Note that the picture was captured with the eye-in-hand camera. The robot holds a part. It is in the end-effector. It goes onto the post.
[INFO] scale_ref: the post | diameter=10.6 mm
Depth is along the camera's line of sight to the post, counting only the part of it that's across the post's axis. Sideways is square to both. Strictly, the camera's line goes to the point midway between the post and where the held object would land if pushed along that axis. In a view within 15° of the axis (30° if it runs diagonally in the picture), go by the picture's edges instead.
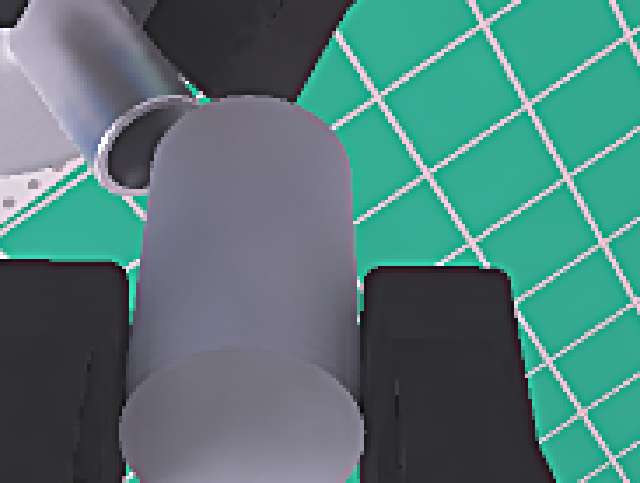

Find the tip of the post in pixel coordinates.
(154, 148)
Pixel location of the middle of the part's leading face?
(251, 176)
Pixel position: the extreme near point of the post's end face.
(127, 114)
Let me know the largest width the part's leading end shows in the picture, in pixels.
199
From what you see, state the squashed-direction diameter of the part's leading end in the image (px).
159
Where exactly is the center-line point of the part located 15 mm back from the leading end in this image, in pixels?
(247, 296)
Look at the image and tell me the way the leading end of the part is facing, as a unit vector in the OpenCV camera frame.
[-0.02, -0.59, 0.81]
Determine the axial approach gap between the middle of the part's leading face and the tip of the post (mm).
6
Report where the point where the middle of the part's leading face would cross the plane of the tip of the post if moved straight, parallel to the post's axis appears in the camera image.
(215, 130)
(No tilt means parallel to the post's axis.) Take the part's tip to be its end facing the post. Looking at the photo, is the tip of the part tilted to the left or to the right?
To the right.
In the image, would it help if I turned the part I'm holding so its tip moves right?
No
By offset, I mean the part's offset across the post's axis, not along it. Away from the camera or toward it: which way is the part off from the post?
away
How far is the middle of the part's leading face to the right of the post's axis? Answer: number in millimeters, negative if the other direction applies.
5
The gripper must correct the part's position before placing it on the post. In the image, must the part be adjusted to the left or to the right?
To the left
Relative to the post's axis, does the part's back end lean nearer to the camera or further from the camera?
Nearer
